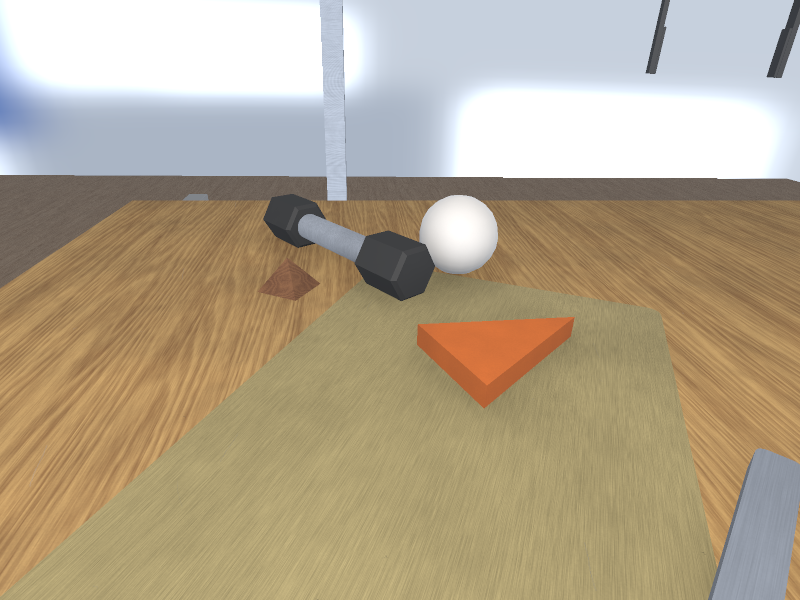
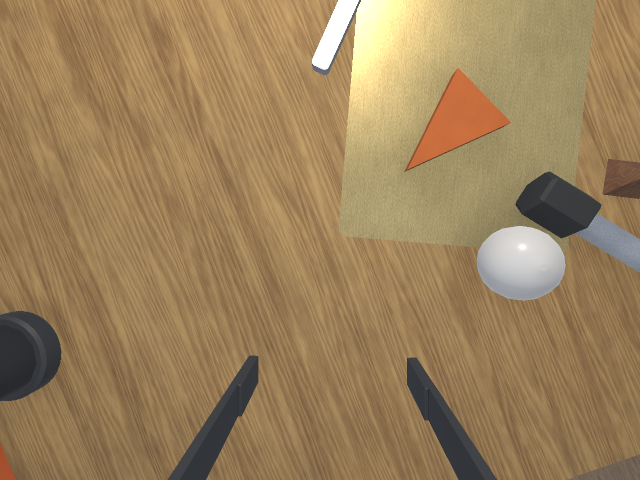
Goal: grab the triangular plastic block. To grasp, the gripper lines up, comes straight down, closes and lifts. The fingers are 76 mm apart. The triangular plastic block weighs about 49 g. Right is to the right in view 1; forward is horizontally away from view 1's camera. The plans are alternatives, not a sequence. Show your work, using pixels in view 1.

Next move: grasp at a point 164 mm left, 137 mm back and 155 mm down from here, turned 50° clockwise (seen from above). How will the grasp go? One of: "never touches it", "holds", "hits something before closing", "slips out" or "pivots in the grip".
Open fingertips: [463, 324] and [534, 387]
Their height above the table: 6 mm
Way in: clear.
The fingers overlap it by 9 mm from their tips.
Width at the pads: 52 mm
Once gripped, the pads press on it about 20° from head-on.
Weight: about 49 g
Center of mass: [493, 349], 1 mm horizontally from the middle of where it's gripped
The pads can hold that.
Answer: holds

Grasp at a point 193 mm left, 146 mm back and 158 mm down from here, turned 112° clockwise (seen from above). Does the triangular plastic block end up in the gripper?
Open fingertips: [410, 392] and [479, 338]
Their height above the table: 3 mm
Way in: a finger hits the triangular plastic block at [490, 326].
Answer: No

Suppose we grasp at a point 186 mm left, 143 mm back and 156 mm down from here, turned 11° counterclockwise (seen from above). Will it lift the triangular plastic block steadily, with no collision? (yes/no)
Open fingertips: [398, 353] and [524, 362]
Their height above the table: 5 mm
Way in: a finger hits the triangular plastic block at [530, 352].
Answer: no
